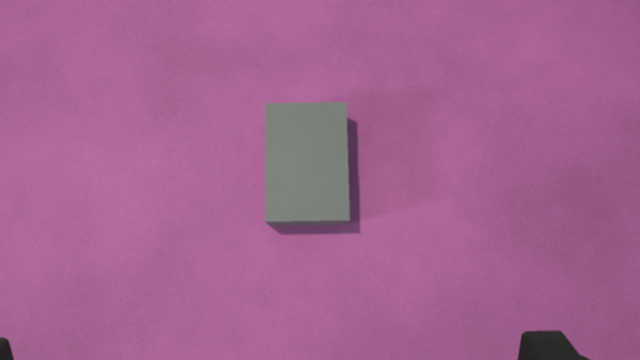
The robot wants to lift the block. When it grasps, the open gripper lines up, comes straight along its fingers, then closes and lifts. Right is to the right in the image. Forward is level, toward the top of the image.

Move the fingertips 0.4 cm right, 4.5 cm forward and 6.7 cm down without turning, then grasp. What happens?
It's held firmly, and lifts cleanly.

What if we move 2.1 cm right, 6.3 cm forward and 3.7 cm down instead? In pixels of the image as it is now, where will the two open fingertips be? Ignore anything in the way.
(217, 65) and (520, 63)
